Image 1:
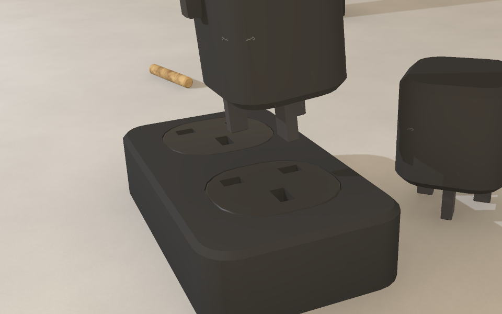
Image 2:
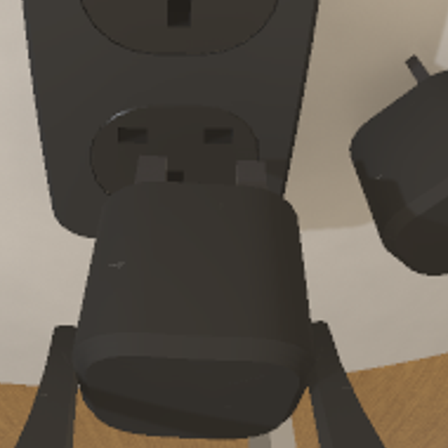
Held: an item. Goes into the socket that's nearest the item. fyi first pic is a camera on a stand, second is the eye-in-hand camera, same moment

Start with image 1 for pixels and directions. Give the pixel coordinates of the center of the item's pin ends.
(278, 130)

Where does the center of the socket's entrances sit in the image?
(272, 185)

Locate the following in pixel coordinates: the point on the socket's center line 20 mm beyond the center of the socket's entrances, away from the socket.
(271, 129)

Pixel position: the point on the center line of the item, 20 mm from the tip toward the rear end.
(272, 73)

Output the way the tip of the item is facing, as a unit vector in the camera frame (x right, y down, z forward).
[0.12, 0.91, 0.40]

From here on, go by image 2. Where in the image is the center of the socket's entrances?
(174, 162)

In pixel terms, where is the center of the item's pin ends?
(199, 192)

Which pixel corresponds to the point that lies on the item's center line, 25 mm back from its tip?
(196, 276)

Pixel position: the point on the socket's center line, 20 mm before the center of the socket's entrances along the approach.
(176, 219)

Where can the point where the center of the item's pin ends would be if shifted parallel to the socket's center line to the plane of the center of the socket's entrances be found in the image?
(196, 146)

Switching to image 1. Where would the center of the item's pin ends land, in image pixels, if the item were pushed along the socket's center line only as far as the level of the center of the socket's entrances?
(279, 175)

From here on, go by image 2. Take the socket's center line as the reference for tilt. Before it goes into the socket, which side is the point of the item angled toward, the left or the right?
It's angled toward the right.

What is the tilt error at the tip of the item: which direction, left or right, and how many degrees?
Right, 5°

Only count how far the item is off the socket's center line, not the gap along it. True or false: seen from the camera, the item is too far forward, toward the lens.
True

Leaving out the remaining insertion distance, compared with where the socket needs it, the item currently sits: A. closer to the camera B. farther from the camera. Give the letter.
A
